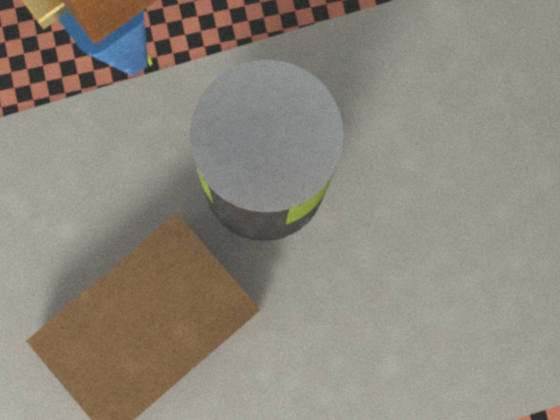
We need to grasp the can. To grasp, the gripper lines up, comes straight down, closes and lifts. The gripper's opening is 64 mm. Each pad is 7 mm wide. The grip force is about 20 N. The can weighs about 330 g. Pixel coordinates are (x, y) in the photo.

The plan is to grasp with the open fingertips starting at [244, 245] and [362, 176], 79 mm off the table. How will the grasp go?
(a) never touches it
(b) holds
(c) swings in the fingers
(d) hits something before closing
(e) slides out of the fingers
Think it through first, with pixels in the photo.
Way in: clear.
The fingers overlap it by 43 mm from their tips.
They meet a corner or a slope.
That's too steep for friction to hold.
Answer: e
